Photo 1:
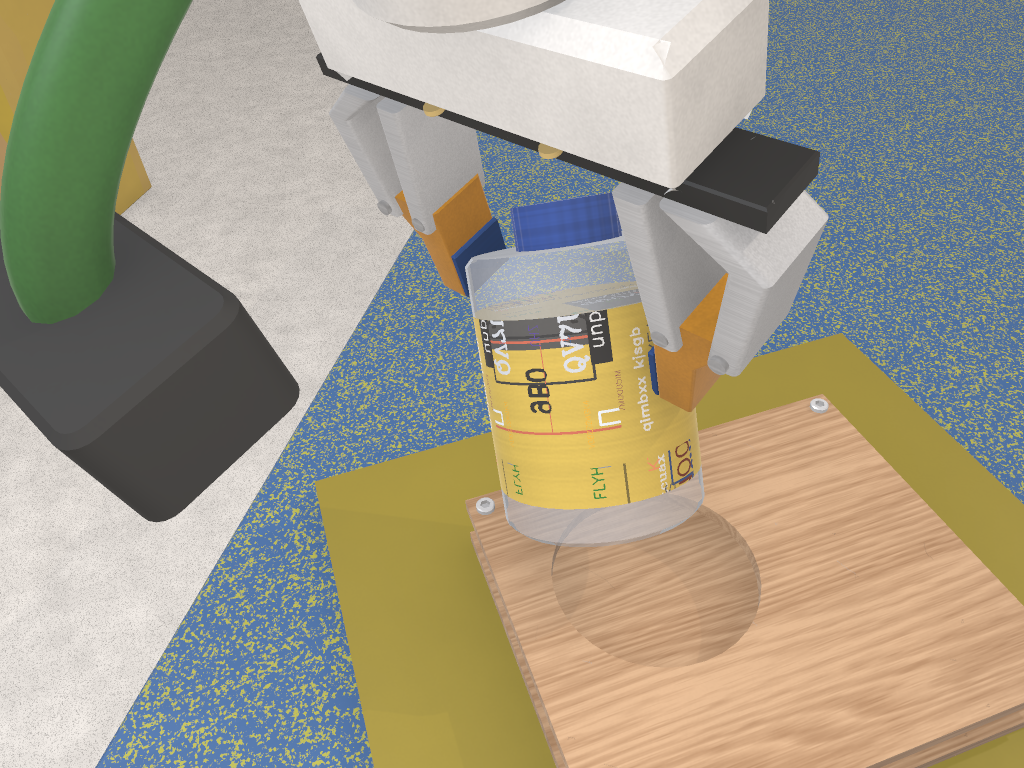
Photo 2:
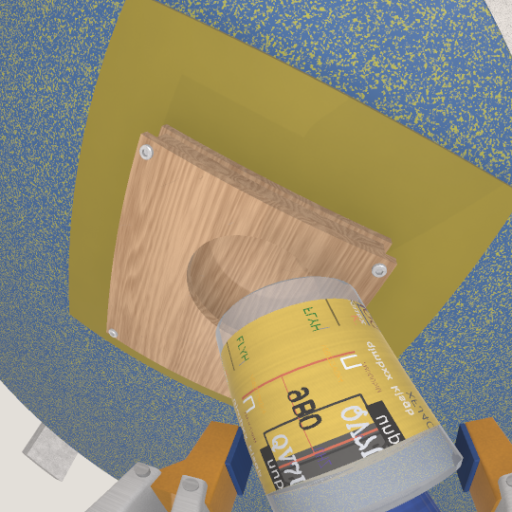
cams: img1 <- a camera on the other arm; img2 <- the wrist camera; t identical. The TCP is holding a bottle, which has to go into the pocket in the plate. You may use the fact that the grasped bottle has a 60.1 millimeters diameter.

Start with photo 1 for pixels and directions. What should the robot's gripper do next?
Swing the bottle's back end 11° to the right and 28° nearer to the camera, pivoting on its leading end. Move the bottle 17 mm to the right and 11 mm nearer to the camera. Then push it straight in.
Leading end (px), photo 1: (604, 506)
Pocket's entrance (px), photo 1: (654, 571)
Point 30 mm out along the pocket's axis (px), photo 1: (661, 509)
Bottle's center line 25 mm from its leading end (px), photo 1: (593, 428)
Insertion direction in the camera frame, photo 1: [0.06, 0.73, 0.68]
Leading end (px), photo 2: (288, 320)
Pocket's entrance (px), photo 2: (250, 295)
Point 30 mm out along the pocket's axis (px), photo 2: (232, 342)
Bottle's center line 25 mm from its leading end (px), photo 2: (310, 373)
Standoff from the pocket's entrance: 15 mm
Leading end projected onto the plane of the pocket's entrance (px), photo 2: (293, 297)
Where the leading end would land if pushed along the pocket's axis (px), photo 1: (602, 537)
